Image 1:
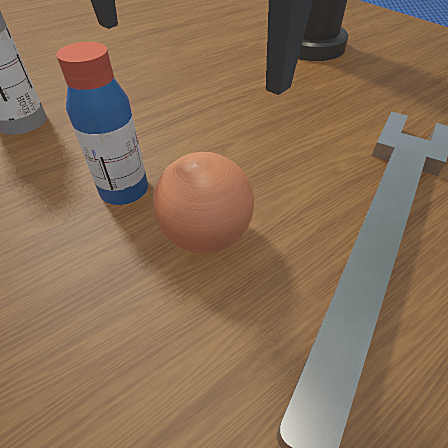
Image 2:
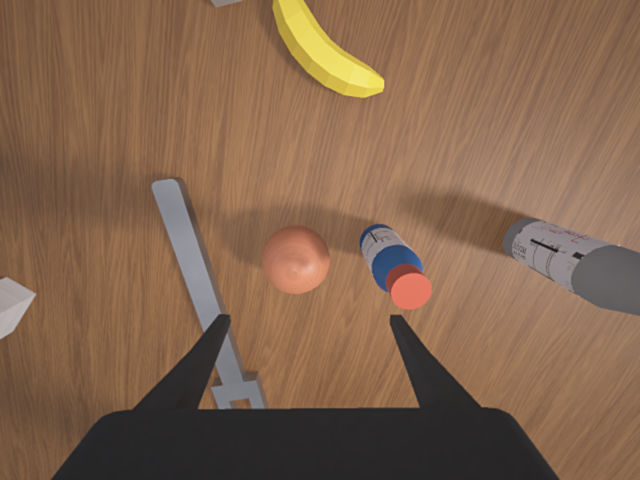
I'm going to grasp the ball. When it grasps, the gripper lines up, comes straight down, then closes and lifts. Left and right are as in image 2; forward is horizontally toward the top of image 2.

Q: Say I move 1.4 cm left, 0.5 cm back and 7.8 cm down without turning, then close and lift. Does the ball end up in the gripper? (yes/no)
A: yes
